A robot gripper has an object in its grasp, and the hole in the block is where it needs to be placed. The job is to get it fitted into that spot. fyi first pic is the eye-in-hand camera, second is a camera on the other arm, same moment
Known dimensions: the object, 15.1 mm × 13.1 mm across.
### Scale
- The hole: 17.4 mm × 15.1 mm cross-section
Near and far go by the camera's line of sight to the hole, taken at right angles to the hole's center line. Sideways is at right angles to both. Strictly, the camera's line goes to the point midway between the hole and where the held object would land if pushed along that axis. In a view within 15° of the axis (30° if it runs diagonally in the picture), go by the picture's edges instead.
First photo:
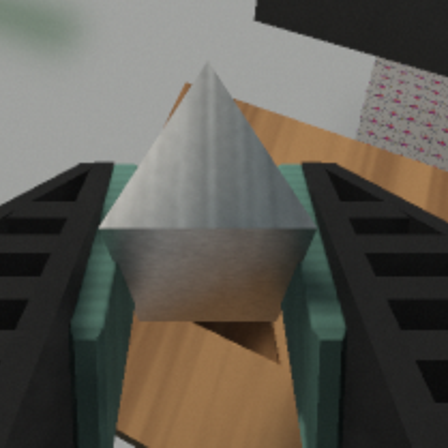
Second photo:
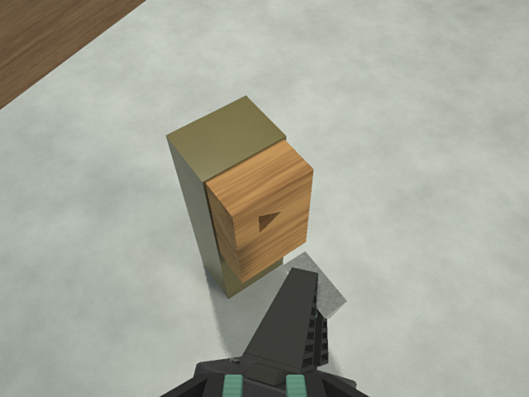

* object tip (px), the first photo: (207, 276)
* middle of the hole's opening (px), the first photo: (235, 300)
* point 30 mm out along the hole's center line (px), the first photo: (220, 239)
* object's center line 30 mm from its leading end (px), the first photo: (207, 178)
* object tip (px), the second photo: (292, 262)
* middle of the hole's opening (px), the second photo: (266, 220)
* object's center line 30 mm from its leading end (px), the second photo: (330, 308)
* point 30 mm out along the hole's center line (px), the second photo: (300, 260)
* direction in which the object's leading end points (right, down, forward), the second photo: [-0.59, -0.70, 0.39]
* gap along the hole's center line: 28.5 mm
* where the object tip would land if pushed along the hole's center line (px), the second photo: (261, 224)
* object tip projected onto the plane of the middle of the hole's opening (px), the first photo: (225, 327)
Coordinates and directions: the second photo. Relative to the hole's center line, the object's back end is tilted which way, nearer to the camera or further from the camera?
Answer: further
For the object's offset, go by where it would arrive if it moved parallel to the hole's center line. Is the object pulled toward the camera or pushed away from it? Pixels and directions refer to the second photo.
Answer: pulled
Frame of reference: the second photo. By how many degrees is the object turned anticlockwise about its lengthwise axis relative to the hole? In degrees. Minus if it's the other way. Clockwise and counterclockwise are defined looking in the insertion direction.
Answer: 23.0
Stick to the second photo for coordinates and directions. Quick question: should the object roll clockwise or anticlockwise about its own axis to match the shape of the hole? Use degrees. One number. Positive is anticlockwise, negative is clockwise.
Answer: -23.0
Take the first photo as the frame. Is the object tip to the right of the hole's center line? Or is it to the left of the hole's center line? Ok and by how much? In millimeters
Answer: left, 1.6 mm
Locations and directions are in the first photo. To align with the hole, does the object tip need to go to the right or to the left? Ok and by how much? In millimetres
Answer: right, 1.6 mm
